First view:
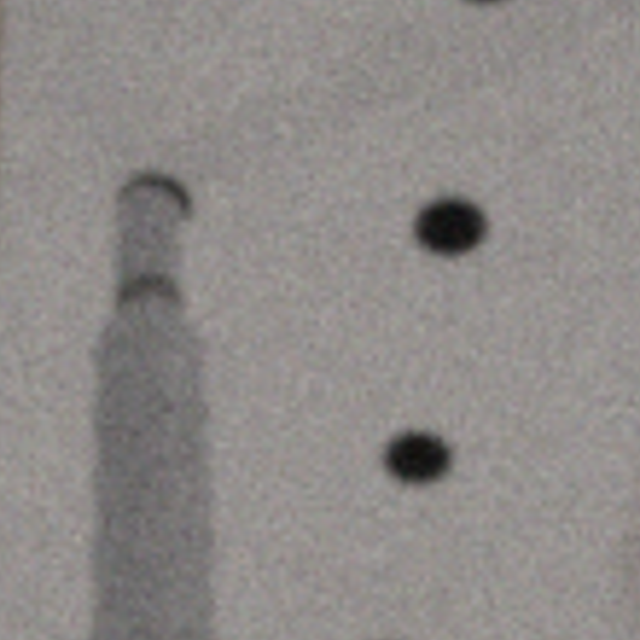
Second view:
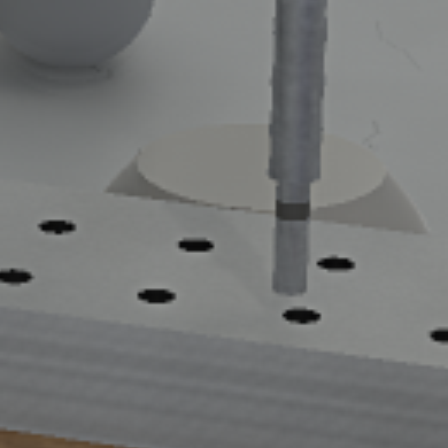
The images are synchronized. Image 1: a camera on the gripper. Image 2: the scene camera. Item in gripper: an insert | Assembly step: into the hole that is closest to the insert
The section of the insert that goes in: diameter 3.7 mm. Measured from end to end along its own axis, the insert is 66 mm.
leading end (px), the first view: [147, 212]
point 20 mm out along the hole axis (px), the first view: [138, 430]
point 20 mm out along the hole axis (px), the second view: [310, 143]
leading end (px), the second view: [289, 290]
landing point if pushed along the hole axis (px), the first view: [150, 182]

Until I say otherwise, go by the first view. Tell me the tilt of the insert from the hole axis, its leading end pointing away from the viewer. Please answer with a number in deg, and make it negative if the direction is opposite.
+1

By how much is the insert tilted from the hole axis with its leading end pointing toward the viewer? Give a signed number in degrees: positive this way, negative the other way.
-1
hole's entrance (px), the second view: [301, 316]
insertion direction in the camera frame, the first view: [0.04, -0.53, 0.85]

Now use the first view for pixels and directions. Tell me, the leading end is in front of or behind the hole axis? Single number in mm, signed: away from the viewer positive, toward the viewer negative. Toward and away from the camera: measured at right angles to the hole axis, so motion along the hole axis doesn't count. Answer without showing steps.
-1.4

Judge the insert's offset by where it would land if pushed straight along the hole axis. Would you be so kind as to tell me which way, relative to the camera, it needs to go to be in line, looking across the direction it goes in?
Away from the camera
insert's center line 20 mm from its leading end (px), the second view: [296, 113]

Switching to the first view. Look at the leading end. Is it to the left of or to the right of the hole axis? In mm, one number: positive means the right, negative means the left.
-0.4
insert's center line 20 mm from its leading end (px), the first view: [151, 439]
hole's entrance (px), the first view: [154, 204]
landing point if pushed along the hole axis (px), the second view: [288, 315]

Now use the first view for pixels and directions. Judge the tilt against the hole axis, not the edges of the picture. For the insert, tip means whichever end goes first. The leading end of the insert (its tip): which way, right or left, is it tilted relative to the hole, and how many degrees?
Left, 3°

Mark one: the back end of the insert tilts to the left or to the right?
right
